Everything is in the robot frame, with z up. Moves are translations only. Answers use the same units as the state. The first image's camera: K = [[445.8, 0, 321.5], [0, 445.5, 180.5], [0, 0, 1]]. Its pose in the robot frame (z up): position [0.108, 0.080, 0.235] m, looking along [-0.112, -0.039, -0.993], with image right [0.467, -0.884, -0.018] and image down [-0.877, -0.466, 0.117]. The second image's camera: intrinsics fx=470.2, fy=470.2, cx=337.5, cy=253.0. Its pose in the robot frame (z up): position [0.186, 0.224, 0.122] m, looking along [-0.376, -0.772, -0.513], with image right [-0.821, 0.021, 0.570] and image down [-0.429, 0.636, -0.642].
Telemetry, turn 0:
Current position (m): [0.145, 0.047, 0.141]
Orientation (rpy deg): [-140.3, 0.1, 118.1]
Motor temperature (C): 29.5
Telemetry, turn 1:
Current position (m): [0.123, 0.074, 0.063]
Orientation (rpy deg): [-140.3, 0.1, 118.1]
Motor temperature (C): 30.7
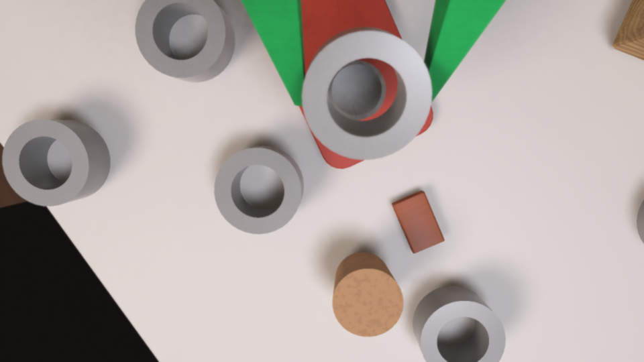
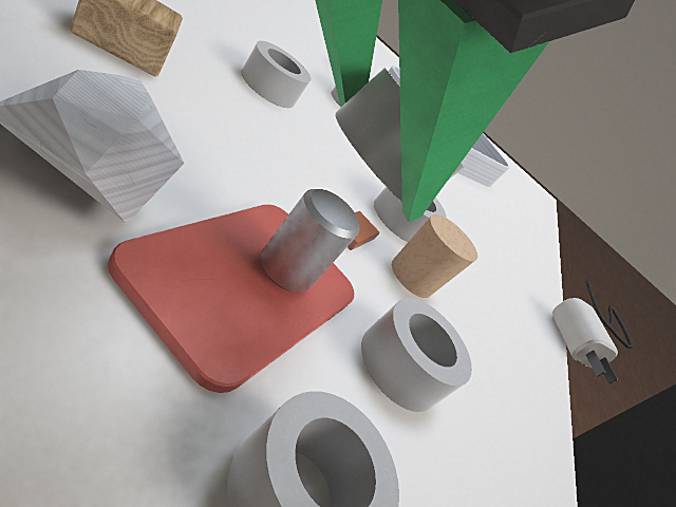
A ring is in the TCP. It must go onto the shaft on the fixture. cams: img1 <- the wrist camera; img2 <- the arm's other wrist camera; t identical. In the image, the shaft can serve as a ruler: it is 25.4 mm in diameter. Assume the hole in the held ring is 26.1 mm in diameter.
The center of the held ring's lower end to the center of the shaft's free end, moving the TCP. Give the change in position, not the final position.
[0.000, 0.001, -0.024]
